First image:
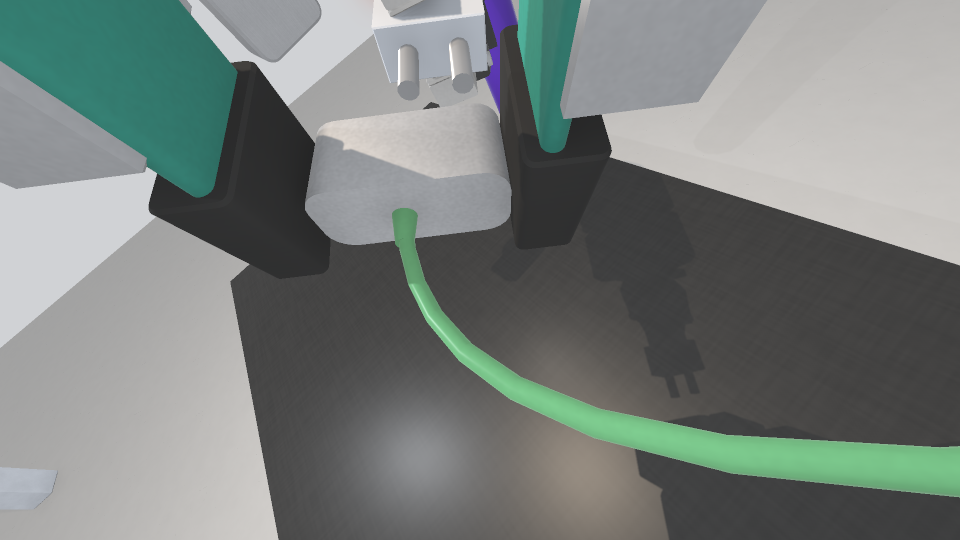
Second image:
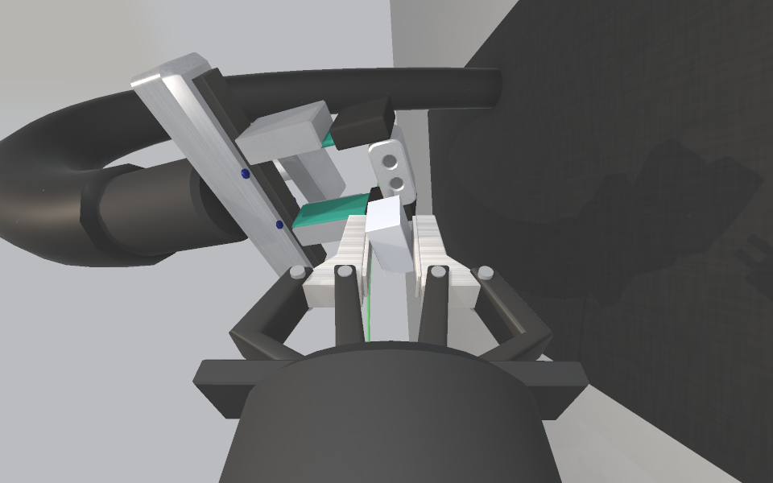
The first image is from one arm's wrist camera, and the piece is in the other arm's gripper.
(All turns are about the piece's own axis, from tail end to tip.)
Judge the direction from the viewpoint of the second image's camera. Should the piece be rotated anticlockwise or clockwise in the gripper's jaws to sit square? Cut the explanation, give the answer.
clockwise
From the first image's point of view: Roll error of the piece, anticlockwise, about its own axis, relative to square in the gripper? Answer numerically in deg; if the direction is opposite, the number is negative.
-16.2
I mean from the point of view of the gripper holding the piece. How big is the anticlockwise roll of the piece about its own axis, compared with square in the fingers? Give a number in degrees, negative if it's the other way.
+16.2
